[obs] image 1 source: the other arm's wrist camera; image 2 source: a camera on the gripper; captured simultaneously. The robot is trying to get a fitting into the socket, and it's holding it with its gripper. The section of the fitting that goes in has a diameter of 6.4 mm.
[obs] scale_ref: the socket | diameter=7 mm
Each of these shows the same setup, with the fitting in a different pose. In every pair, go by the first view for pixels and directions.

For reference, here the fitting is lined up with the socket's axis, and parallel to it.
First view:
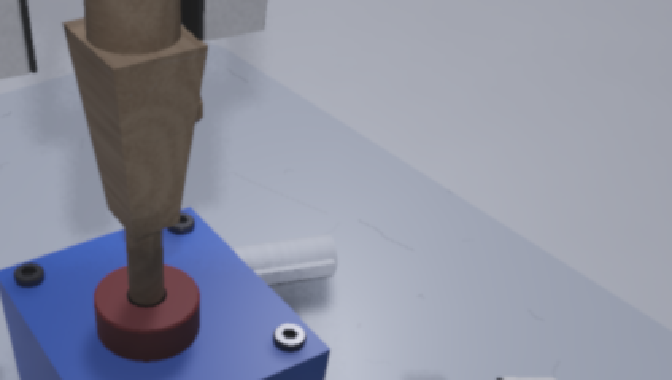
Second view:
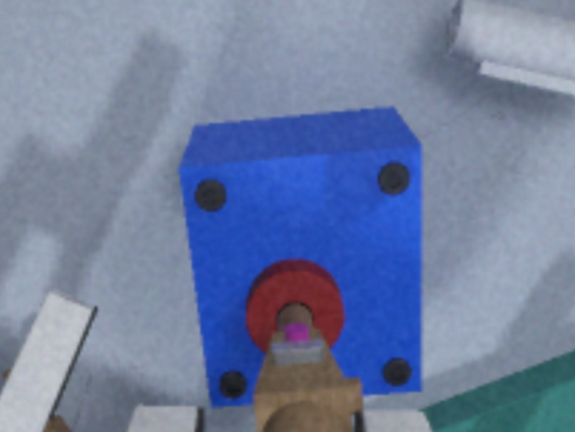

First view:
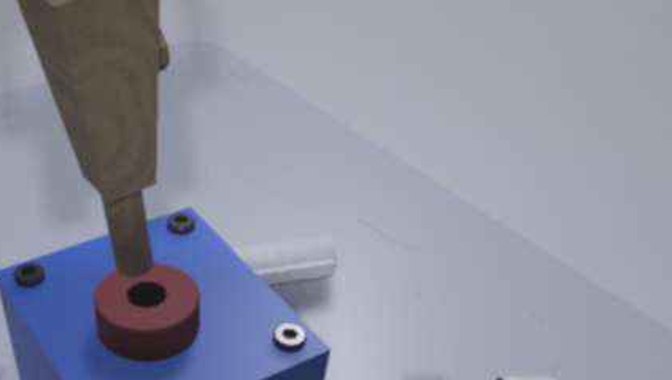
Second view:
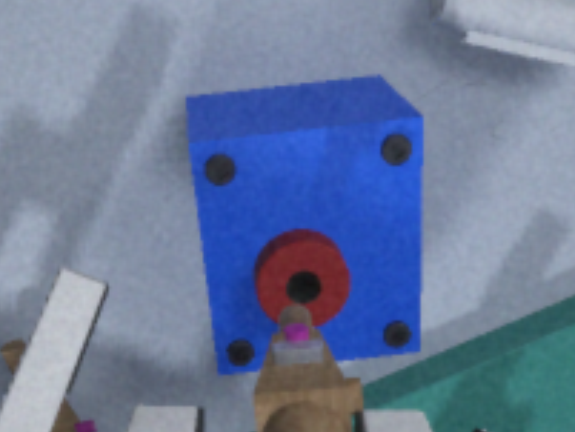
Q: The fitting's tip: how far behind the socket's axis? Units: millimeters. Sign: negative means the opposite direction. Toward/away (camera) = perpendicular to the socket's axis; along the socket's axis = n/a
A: -3.4

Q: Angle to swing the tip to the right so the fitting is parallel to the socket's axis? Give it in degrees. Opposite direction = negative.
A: -5.6

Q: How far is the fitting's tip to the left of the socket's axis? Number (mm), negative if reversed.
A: 1.8
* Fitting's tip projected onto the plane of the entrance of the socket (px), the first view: (137,307)

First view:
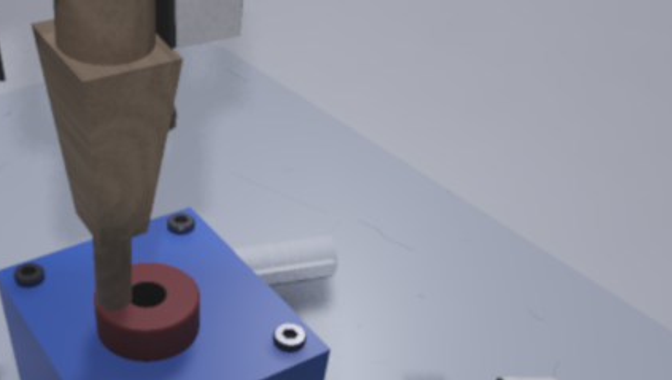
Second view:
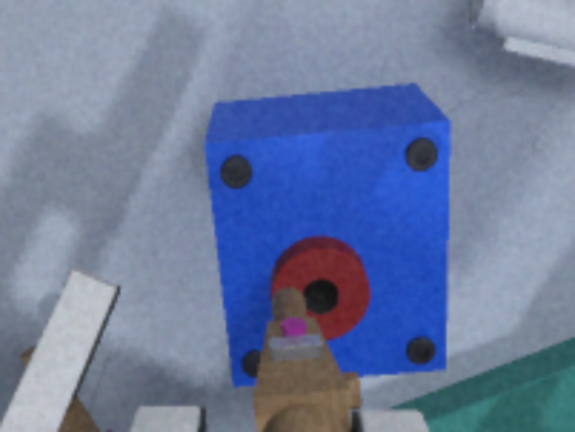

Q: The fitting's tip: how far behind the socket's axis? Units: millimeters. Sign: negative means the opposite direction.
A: -2.4

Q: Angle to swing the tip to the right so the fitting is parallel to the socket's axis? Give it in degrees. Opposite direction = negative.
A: 2.6

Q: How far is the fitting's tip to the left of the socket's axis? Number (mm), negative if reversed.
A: 5.9
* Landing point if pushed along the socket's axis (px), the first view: (114,305)

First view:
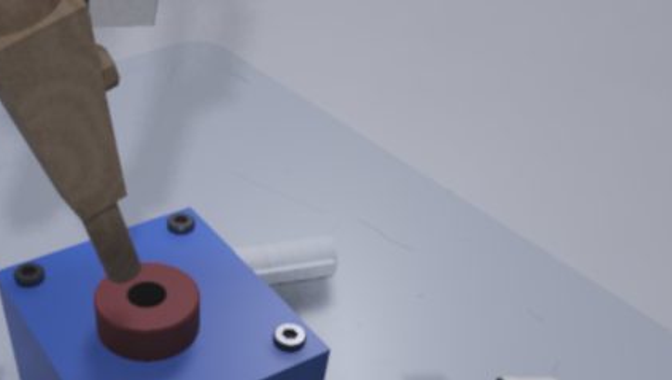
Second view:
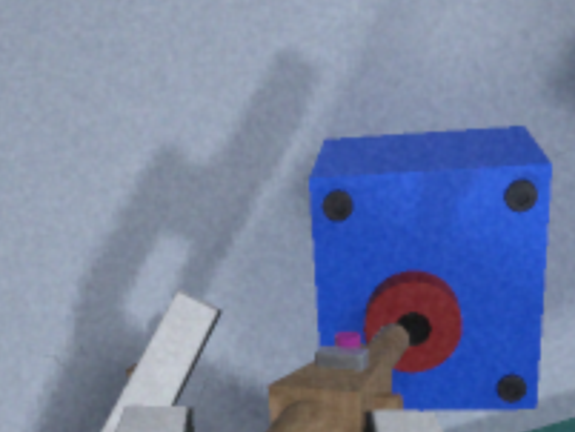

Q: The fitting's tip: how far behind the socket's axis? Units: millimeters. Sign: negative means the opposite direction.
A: -0.9

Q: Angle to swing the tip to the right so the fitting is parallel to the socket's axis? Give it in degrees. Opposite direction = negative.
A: -14.2

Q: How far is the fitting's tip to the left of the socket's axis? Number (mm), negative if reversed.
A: 3.7
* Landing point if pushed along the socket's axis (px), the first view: (126,298)

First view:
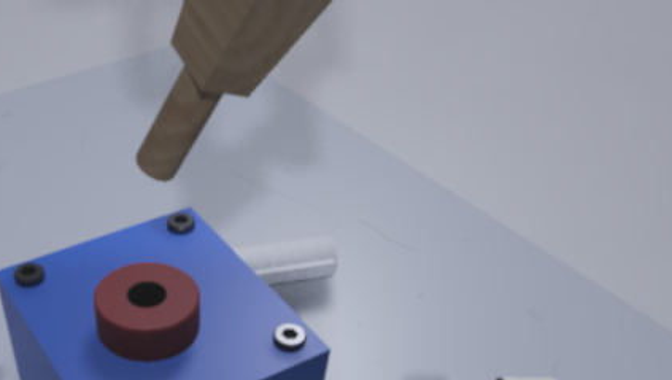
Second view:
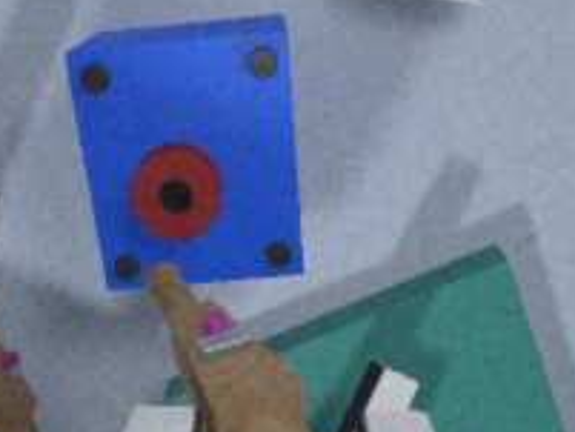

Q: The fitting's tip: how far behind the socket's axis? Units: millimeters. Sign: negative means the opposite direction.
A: -6.5

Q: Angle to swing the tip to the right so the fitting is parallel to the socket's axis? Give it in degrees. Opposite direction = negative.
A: 27.2

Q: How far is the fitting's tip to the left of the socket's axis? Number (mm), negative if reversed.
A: -2.2
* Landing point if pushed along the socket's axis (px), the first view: (159,318)
